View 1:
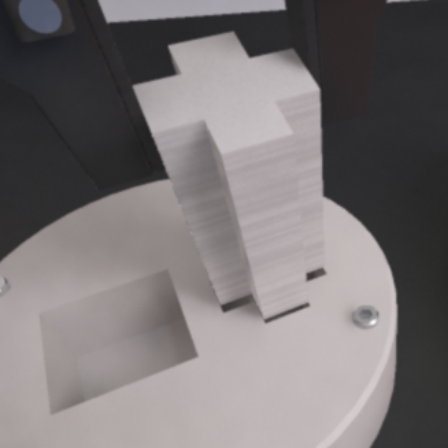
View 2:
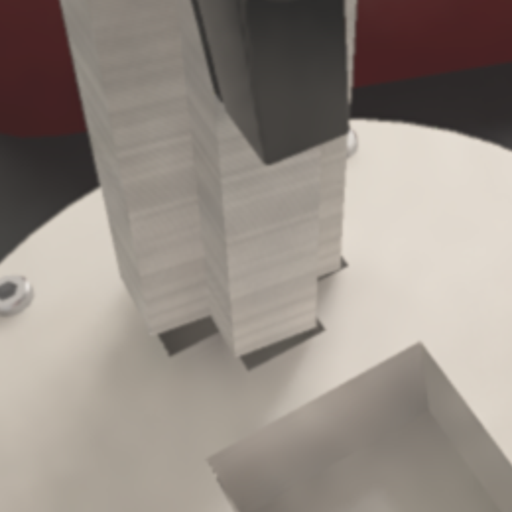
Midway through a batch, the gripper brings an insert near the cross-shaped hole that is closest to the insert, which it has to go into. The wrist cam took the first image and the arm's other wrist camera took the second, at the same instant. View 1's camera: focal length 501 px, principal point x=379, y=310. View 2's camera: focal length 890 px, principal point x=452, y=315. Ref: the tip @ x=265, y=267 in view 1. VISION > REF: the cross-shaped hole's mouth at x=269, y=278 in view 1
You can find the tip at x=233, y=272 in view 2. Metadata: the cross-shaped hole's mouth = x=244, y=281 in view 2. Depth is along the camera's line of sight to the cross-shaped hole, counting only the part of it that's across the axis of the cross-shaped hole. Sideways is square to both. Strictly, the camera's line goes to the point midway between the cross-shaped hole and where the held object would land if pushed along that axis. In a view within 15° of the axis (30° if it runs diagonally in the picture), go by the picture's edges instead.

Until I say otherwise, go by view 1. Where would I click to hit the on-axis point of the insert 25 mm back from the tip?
x=252, y=205
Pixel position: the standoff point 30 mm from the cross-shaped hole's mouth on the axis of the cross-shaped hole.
x=244, y=187
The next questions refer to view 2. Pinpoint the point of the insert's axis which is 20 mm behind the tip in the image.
x=225, y=168
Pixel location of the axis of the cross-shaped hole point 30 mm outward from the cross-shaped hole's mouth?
x=187, y=136
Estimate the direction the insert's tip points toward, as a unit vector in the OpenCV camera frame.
[-0.14, 0.64, 0.75]
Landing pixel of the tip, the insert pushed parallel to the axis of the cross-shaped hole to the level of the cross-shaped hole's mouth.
x=237, y=284
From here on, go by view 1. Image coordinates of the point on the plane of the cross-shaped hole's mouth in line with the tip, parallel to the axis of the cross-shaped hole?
x=267, y=275
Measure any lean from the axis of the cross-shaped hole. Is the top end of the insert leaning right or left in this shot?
Right.
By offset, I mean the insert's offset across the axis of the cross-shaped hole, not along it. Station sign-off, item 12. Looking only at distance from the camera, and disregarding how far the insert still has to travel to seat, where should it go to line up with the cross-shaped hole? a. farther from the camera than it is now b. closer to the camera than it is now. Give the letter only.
b
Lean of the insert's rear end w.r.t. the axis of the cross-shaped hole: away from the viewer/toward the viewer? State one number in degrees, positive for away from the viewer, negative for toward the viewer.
-12
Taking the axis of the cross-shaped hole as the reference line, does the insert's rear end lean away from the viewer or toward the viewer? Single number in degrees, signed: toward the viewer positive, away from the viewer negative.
12
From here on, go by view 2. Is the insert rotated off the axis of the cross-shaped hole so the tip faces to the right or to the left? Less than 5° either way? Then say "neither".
Left
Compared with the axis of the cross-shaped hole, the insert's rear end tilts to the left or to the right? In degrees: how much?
12° right
